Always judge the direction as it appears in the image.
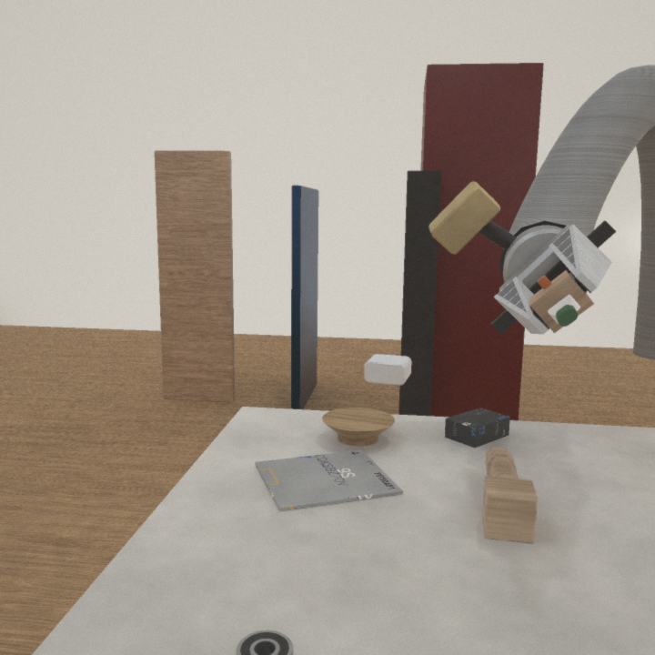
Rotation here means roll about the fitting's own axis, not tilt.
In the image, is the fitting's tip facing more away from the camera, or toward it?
toward
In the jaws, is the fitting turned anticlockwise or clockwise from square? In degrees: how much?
4.5° clockwise
